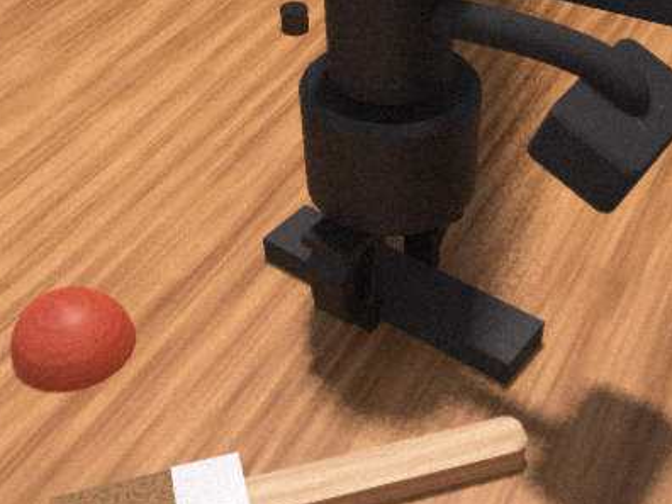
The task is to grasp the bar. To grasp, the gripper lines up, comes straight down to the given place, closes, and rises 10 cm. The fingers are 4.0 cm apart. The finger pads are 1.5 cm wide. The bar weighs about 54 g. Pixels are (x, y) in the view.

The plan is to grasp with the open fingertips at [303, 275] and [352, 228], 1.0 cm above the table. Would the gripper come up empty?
No
